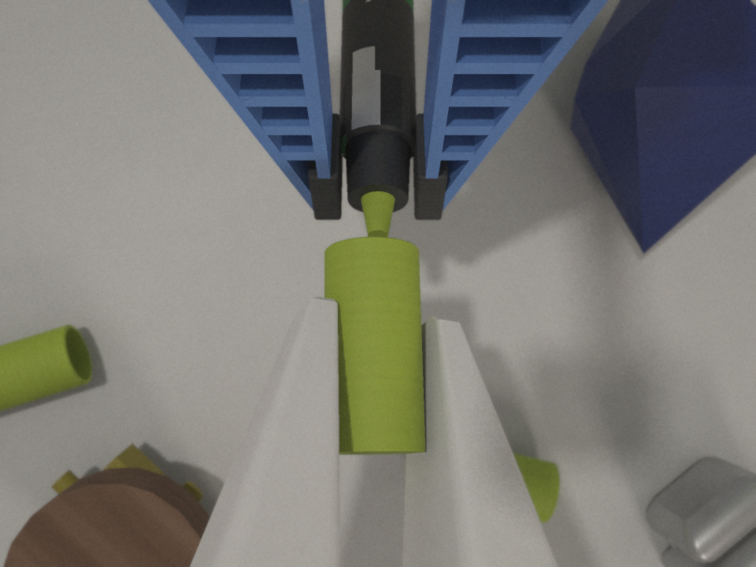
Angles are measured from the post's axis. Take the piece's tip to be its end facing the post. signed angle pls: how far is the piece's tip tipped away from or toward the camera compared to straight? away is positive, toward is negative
-7°

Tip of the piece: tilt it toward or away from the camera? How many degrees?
Away, 7°

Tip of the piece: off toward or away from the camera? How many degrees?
Toward, 7°

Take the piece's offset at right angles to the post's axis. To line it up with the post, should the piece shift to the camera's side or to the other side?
the other side

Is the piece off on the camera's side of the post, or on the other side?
the camera's side

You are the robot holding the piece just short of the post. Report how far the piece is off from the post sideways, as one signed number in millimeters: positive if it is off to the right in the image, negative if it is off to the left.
-1 mm

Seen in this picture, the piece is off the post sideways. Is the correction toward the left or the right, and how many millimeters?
Toward the right, 1 mm
